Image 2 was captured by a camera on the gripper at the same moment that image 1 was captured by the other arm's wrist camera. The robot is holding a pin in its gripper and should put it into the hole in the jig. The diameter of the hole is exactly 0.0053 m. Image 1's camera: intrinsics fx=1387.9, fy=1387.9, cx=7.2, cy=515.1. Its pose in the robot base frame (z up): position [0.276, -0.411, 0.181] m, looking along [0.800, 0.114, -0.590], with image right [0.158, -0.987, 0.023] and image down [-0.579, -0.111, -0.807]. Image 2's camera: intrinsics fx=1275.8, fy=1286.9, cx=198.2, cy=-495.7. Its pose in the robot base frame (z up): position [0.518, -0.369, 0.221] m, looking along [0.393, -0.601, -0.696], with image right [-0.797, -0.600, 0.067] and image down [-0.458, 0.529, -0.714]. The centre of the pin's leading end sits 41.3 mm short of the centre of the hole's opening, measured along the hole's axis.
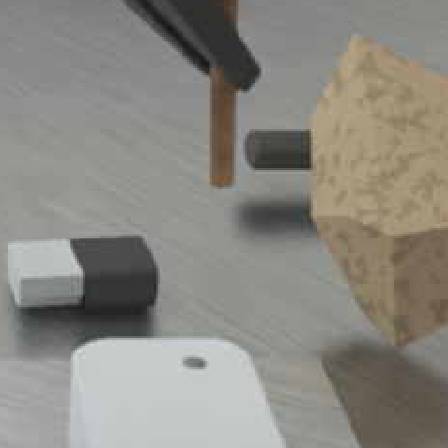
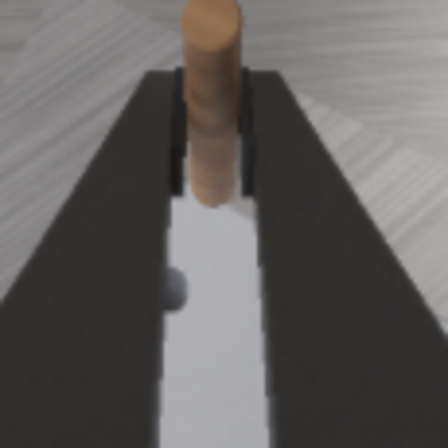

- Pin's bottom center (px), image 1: (221, 184)
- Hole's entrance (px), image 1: (195, 362)
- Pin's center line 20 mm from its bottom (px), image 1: (223, 82)
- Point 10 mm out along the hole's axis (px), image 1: (200, 321)
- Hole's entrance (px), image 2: (169, 289)
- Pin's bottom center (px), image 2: (212, 183)
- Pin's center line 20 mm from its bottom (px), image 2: (212, 124)
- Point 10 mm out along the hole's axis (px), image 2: (173, 265)
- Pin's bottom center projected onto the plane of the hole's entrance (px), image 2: (189, 294)
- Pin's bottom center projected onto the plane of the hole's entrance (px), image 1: (199, 368)

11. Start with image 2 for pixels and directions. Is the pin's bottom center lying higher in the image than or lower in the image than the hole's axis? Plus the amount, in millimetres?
0.6 mm lower

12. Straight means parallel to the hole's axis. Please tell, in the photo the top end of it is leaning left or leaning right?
left

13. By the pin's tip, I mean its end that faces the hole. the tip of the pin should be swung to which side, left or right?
left

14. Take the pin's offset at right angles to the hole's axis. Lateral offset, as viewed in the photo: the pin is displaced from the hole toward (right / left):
Right

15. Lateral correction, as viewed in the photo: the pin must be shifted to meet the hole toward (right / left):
Left

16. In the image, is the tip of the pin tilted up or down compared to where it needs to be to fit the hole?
up

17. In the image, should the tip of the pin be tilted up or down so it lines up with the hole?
down
